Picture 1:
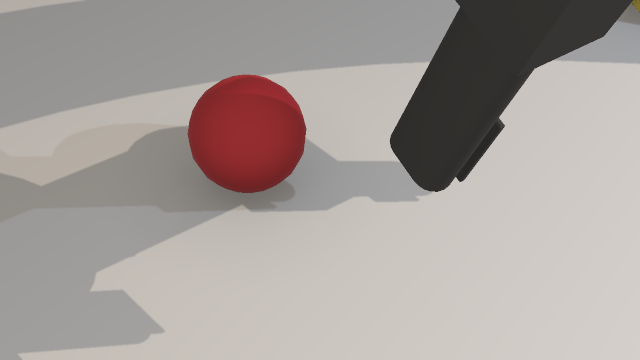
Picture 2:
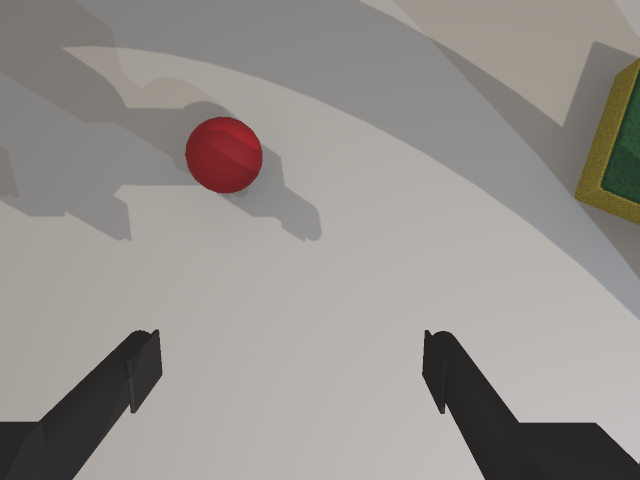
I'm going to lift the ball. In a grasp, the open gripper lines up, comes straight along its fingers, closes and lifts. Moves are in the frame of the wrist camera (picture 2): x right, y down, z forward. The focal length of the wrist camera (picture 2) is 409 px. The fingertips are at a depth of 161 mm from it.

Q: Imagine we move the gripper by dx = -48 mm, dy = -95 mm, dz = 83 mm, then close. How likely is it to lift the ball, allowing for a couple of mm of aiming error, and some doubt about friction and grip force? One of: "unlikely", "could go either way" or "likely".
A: likely

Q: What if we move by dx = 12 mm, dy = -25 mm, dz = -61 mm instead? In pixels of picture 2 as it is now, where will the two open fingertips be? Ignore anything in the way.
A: (112, 317) and (533, 318)

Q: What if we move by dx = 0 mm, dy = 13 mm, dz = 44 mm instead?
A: (195, 353) and (401, 354)
